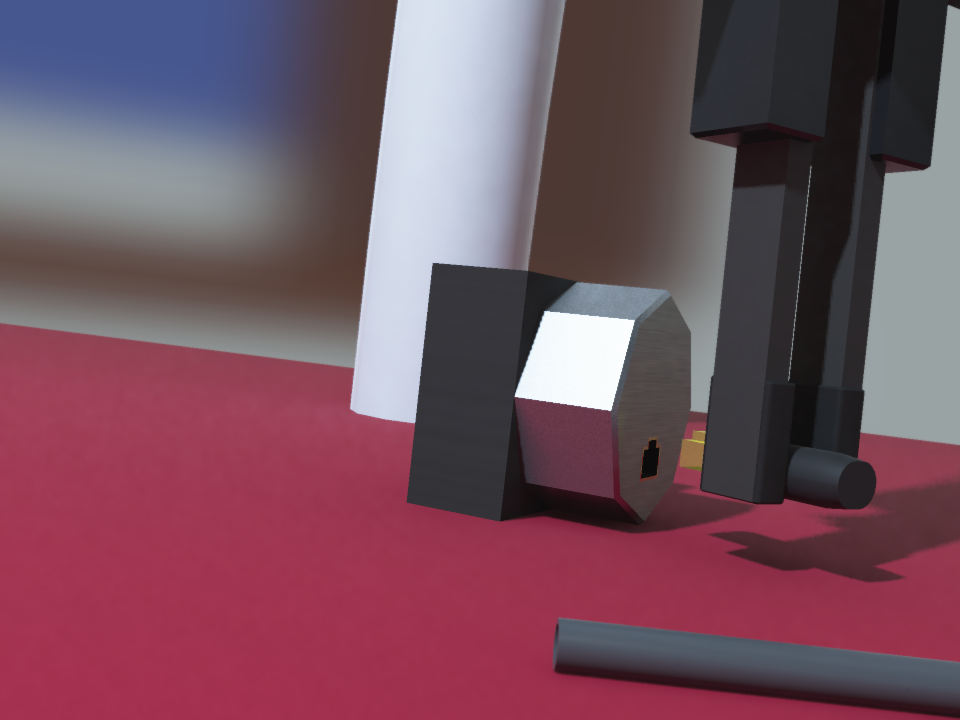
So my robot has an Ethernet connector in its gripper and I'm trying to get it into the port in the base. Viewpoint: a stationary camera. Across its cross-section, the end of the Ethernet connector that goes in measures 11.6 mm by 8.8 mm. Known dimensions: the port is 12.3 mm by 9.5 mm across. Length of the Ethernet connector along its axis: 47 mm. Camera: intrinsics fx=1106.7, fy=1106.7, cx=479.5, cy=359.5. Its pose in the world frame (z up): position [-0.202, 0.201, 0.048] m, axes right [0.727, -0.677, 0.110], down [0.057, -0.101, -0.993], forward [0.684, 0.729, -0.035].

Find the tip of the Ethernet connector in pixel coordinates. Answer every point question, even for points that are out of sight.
[697, 453]
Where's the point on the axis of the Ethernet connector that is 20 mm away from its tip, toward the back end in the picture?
[759, 465]
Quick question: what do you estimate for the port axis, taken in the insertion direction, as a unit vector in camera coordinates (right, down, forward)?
[-0.88, -0.11, 0.46]
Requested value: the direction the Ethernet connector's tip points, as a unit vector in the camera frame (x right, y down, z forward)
[-0.55, -0.07, 0.84]
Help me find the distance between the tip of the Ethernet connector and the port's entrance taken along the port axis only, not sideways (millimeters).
13.5
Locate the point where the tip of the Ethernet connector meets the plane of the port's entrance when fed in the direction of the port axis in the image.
[645, 444]
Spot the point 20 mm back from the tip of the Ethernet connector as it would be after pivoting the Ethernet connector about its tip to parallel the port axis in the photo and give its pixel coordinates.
[779, 466]
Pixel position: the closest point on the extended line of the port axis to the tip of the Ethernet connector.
[701, 471]
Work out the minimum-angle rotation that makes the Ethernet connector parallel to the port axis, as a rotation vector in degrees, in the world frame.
[1, 0, 29]
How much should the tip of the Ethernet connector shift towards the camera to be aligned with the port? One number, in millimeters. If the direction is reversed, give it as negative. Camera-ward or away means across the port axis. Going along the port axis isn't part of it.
-6.1
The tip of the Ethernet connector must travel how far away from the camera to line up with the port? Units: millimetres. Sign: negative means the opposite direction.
6.1
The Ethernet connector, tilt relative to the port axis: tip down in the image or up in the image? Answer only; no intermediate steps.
up
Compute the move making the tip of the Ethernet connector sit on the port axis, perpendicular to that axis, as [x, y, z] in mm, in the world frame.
[5.3, 1.8, -4.9]
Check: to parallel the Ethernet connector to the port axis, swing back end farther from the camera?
yes
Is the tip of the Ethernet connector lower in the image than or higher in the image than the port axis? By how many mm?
4.2 mm higher
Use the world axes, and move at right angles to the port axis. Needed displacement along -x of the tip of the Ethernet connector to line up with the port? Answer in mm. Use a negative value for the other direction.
-5.3
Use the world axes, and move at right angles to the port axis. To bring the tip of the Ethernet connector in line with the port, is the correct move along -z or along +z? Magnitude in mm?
4.9 mm -z
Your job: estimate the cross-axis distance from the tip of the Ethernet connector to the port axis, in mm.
7.4
